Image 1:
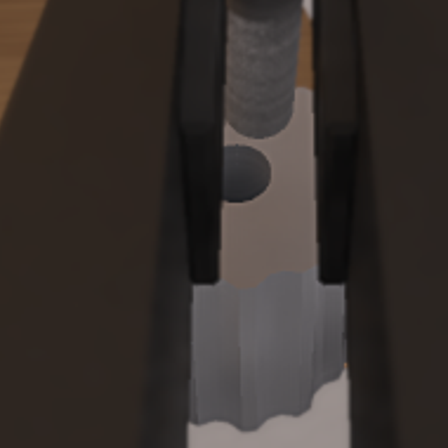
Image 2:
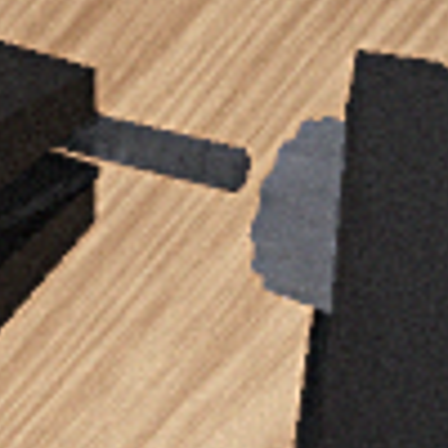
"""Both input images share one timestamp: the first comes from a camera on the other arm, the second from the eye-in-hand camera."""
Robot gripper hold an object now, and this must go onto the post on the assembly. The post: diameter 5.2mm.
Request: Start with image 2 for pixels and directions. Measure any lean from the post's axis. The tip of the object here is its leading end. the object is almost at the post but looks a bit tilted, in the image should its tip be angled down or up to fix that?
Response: its tip should be angled down.

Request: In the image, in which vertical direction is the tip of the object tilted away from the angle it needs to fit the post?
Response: Up

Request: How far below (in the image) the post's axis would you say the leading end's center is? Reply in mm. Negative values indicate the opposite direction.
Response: 2.1

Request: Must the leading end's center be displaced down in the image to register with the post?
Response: No

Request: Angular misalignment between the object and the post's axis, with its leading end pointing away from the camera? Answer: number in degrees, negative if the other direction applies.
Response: 12

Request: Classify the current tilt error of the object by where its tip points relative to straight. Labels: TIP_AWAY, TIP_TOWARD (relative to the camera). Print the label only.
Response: TIP_AWAY

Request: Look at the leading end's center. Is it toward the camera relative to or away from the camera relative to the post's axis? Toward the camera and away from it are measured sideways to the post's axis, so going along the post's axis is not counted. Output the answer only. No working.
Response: Toward
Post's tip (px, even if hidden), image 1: (257, 110)
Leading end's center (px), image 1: (236, 173)
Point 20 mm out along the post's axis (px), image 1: (252, 216)
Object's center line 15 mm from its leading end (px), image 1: (238, 281)
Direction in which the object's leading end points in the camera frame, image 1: [0.01, -0.74, -0.67]
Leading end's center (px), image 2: (301, 204)
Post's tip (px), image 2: (244, 171)
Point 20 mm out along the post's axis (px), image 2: (419, 211)
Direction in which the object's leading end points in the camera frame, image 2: [-0.85, -0.18, 0.50]
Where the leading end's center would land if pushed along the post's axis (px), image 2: (237, 189)
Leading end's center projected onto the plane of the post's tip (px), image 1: (237, 130)

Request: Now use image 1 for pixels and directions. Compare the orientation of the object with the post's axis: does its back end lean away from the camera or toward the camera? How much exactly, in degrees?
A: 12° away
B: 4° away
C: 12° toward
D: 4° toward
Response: C

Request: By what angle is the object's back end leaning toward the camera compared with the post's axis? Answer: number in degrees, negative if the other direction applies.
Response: 12
